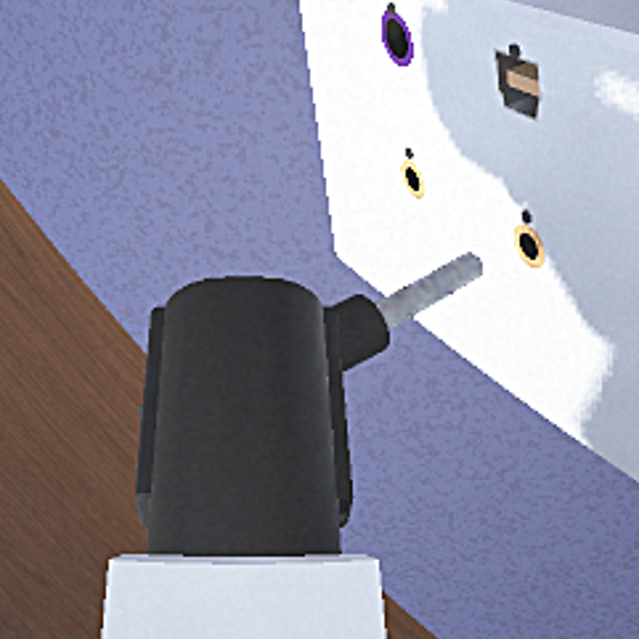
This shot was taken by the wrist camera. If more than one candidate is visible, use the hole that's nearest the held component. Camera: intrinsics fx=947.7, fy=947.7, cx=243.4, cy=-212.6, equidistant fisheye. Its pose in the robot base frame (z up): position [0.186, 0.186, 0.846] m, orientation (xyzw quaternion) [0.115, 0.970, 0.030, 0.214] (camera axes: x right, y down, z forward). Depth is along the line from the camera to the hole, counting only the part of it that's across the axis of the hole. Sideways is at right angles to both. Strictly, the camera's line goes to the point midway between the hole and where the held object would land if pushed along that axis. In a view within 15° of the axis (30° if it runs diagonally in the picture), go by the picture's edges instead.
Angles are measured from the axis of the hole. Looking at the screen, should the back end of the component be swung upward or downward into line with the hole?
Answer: upward

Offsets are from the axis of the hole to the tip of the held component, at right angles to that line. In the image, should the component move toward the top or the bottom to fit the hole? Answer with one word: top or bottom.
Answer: bottom

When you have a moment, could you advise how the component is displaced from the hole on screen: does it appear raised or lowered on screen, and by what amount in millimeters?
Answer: Raised, 1 mm

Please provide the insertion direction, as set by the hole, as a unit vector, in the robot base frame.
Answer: [-0.67, 0.06, -0.74]

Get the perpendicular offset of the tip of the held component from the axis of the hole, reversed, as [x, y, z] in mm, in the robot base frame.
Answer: [0.7, 2.0, -0.5]

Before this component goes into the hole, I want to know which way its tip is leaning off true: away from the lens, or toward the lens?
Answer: Away from the lens

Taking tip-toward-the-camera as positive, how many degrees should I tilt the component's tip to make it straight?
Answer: 6 degrees

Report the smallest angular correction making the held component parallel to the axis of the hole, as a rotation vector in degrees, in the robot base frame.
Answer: [0, 7, 0]

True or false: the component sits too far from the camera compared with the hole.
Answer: False

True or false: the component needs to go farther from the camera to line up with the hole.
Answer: True
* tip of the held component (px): (476, 262)
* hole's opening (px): (528, 246)
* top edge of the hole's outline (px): (522, 232)
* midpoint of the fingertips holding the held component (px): (243, 366)
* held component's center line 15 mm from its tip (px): (388, 312)
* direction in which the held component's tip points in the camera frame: [0.85, -0.15, 0.51]
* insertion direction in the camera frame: [0.91, -0.16, 0.39]
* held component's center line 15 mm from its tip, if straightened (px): (379, 306)
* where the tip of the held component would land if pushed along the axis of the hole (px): (531, 235)
